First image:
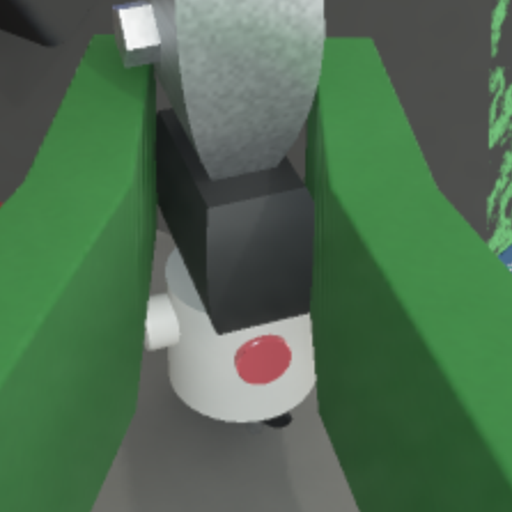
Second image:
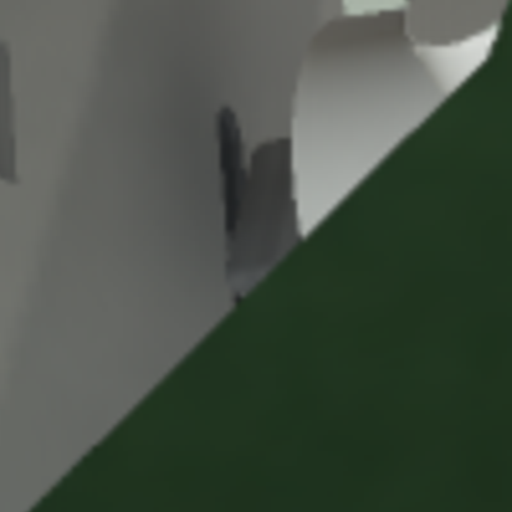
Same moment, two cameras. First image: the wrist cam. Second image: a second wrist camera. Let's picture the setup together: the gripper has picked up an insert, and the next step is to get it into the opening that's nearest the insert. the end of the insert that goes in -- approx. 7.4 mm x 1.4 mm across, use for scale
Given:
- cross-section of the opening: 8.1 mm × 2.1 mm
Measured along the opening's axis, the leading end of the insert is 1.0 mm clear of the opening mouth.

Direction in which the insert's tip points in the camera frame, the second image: [-0.96, 0.20, 0.18]
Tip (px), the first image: [245, 408]

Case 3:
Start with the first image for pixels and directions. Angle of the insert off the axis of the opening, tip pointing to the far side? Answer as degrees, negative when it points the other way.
5.0

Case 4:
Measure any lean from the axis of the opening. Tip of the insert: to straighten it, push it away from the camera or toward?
Toward
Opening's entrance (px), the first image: [251, 404]
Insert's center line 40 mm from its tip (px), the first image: [219, 12]

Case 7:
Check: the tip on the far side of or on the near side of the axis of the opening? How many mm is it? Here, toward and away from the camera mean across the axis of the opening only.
Near side, 1.7 mm
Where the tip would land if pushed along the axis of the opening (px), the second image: [222, 223]

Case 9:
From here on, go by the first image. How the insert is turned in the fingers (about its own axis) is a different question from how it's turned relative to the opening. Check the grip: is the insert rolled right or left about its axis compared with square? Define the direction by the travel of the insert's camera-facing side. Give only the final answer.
Right
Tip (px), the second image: [246, 219]
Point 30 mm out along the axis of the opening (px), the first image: [258, 111]
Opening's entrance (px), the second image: [236, 213]

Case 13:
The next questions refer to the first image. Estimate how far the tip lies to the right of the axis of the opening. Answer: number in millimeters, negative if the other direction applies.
-0.6

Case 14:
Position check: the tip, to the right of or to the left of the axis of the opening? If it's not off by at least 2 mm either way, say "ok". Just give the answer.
ok
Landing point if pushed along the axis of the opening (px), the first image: [245, 416]
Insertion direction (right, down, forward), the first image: [-0.02, 0.92, 0.40]

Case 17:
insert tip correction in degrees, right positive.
-3.7

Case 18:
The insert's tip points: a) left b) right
b

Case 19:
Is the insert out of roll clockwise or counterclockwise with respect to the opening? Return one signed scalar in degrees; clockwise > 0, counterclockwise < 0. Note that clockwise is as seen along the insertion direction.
33.1

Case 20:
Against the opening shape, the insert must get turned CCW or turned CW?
CCW

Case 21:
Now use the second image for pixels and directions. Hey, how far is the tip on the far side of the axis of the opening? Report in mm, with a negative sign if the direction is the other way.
-1.8

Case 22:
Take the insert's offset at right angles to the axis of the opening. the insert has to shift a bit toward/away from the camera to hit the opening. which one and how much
away, 1.8 mm
